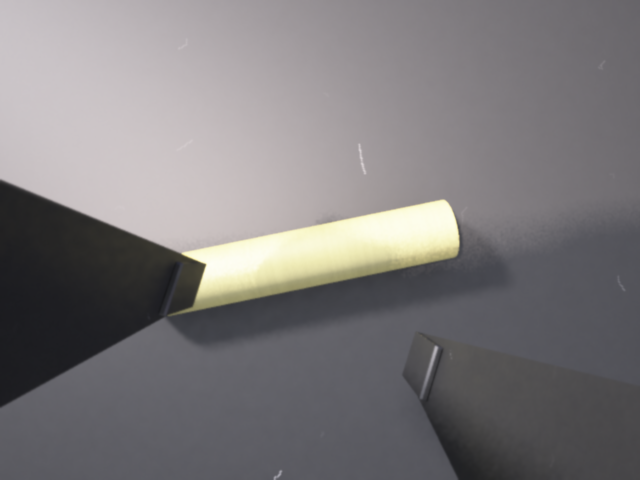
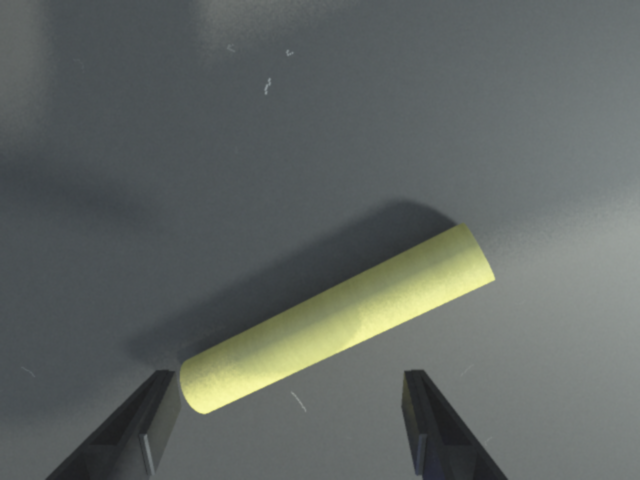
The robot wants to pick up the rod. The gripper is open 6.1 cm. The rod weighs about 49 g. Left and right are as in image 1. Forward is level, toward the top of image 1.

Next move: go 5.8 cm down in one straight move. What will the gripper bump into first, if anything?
The rod
